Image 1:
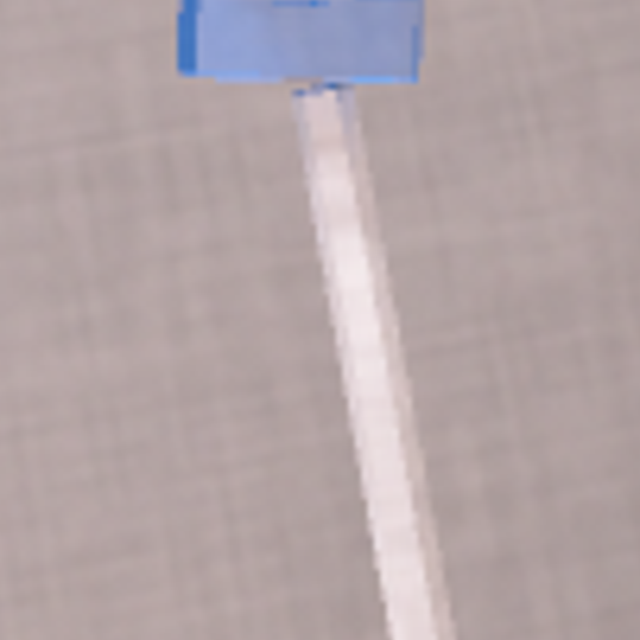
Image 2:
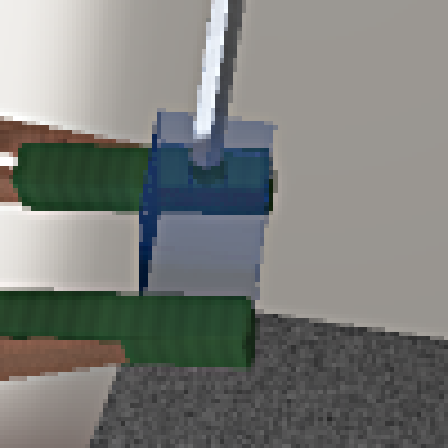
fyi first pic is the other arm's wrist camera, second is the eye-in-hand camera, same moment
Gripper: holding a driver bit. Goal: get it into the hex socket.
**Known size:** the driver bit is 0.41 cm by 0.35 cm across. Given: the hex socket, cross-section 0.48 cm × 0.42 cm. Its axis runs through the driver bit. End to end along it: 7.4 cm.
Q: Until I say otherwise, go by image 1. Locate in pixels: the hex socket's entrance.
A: (302, 78)

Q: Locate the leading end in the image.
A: (321, 86)

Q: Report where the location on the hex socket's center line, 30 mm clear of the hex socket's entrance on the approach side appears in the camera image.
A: (290, 550)

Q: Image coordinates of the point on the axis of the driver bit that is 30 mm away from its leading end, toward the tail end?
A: (406, 546)

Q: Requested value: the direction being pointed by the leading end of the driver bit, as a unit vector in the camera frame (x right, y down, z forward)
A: [-0.18, -0.98, 0.01]

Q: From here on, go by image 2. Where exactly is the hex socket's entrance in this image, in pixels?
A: (208, 169)

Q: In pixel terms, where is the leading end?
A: (205, 157)

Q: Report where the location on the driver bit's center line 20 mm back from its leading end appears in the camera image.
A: (223, 31)

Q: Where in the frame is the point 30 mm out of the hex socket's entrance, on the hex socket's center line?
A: (214, 14)

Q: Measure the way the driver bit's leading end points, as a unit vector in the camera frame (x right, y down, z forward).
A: [-0.14, 0.81, 0.57]

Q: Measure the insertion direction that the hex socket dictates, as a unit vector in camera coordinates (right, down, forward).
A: [-0.07, 0.68, 0.73]

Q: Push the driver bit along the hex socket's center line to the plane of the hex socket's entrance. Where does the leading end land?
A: (205, 159)

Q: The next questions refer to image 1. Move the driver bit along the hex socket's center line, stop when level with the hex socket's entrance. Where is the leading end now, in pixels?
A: (321, 78)

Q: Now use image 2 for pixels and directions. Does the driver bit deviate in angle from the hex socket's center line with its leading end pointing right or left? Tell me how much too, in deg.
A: Left, 4°

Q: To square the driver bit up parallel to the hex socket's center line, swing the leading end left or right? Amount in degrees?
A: Right, 4°

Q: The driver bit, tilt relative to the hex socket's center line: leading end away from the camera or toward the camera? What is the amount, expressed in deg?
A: Toward, 12°

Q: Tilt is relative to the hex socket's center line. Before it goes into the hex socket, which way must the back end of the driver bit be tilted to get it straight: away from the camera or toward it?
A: The back end must be tilted 12° toward the camera.

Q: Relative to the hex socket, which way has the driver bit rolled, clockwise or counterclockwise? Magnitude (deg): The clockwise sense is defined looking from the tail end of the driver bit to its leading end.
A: Unclear from this view: probably between 15° clockwise and 16° counterclockwise. I'd look again from closer, or from another side.

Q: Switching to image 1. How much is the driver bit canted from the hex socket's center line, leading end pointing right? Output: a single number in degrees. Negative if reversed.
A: -12

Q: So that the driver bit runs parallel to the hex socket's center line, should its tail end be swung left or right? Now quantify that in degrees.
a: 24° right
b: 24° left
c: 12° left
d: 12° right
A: c
